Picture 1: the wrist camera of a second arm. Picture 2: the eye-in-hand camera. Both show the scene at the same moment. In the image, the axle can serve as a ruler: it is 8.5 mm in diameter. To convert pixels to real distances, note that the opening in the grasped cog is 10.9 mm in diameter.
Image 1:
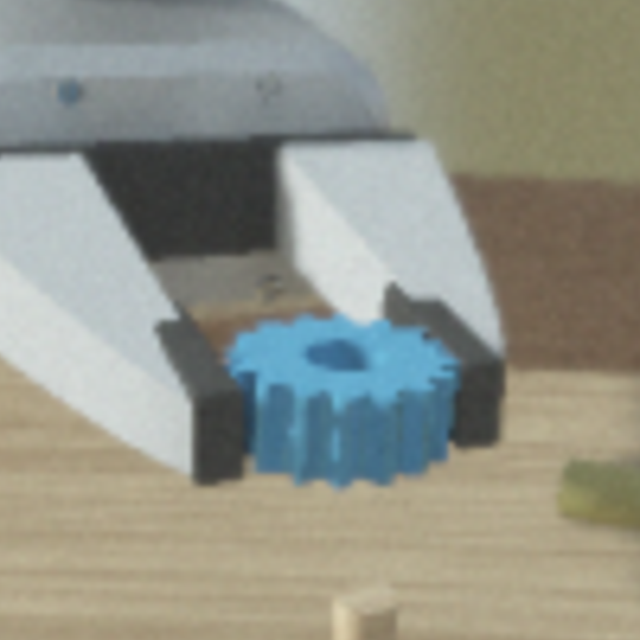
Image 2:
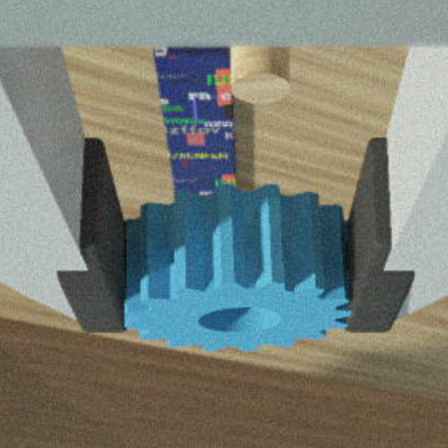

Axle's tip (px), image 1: [368, 597]
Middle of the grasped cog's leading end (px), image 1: [339, 440]
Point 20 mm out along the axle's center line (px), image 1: [372, 470]
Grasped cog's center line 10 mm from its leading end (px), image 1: [343, 373]
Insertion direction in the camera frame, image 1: [-0.11, 0.93, 0.36]
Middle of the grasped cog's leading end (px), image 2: [236, 230]
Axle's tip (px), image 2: [260, 88]
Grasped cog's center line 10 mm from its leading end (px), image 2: [239, 301]
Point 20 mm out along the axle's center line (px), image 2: [261, 217]
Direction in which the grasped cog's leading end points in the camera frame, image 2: [-0.03, -0.96, 0.28]
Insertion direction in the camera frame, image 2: [0.00, -0.96, 0.28]
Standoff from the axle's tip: 23 mm
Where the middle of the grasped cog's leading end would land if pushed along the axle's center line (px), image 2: [236, 75]
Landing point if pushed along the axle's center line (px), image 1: [335, 588]
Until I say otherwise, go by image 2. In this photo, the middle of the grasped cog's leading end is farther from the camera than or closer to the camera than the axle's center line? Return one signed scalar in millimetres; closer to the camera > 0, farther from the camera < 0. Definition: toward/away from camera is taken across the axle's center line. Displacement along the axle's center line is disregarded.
+4
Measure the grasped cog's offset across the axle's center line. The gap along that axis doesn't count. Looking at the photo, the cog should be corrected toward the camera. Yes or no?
No
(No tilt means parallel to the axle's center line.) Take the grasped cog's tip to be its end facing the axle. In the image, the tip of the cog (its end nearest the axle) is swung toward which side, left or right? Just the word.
left
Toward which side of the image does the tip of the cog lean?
Left
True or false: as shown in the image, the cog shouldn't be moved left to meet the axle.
True
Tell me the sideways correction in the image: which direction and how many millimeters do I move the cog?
Right, 3 mm
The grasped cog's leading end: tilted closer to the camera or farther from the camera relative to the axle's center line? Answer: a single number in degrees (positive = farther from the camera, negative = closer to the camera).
0
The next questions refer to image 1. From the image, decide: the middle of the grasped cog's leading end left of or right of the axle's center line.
Left
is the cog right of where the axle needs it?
no
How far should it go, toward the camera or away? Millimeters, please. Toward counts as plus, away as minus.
+2 mm
